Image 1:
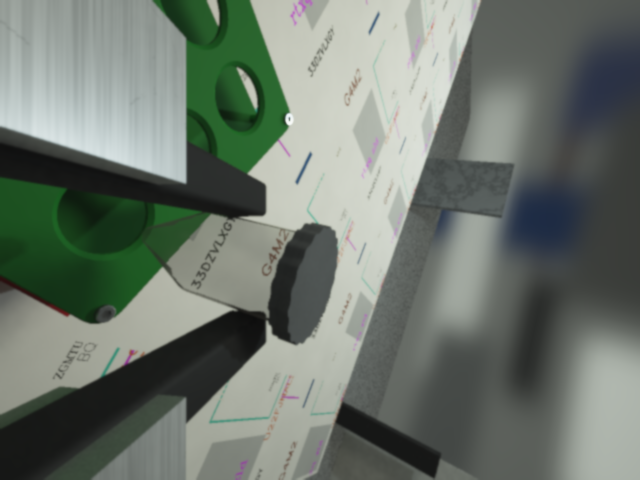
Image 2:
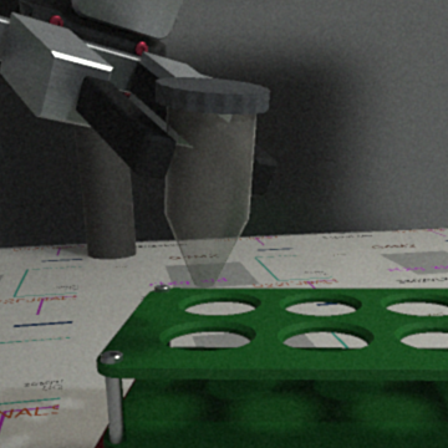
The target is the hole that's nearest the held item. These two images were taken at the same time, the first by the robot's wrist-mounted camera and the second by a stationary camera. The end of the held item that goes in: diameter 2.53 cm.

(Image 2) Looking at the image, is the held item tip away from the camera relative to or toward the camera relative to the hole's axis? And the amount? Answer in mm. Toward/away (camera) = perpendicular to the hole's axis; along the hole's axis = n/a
5 mm toward
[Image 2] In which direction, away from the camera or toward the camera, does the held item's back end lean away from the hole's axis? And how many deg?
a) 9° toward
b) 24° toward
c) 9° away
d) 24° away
a
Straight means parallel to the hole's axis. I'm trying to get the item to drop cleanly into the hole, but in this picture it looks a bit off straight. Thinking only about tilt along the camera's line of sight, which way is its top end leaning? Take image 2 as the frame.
Toward the camera
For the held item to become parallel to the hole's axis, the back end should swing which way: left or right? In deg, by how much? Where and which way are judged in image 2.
4° left
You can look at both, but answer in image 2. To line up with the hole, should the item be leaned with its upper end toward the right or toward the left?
Its upper end should be leaned toward the left.
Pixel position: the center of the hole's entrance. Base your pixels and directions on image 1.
[110, 215]
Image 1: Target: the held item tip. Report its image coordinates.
[150, 235]
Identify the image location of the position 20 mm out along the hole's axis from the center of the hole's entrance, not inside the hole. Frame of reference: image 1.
[142, 226]
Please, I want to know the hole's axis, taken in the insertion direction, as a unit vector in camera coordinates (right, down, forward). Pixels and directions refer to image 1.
[-0.84, -0.20, 0.50]
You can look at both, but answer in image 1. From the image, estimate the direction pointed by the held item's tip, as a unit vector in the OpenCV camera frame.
[-0.92, -0.22, 0.34]
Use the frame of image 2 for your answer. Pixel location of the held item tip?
[204, 283]
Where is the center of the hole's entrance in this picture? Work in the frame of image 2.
[208, 334]
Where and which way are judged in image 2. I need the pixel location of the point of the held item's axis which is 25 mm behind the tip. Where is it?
[207, 207]
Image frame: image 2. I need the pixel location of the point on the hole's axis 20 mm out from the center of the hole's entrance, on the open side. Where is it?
[206, 276]
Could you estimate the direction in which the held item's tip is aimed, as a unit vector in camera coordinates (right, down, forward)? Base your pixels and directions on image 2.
[-0.09, 0.89, 0.44]
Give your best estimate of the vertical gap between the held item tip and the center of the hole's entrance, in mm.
19
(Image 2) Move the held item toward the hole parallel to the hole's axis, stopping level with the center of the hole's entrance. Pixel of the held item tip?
[206, 339]
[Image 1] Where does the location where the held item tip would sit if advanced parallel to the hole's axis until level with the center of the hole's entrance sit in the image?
[120, 225]
